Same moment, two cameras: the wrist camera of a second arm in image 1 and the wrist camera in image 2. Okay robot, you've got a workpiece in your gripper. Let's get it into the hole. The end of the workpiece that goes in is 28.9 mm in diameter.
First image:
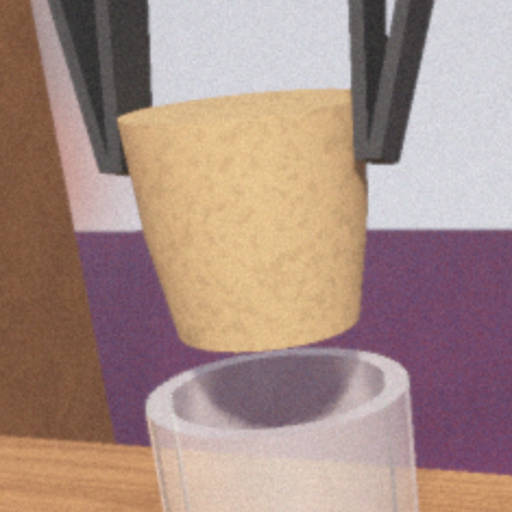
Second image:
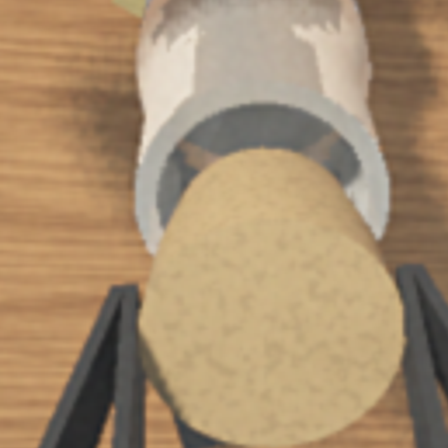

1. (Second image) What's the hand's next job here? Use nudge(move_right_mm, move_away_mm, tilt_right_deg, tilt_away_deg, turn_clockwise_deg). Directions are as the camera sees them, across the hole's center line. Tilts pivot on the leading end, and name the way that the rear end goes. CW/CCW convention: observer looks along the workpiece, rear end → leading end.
nudge(0.0, -0.1, 0, 0, 0)
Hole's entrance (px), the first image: (277, 388)
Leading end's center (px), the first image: (269, 323)
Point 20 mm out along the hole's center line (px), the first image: (259, 243)
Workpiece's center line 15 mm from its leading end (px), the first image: (255, 210)
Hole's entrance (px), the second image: (263, 202)
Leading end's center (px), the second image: (265, 231)
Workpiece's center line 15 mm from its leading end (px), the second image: (269, 285)
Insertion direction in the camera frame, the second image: [-0.09, -0.48, 0.87]
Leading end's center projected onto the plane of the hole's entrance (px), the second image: (263, 202)
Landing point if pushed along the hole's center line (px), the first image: (277, 388)
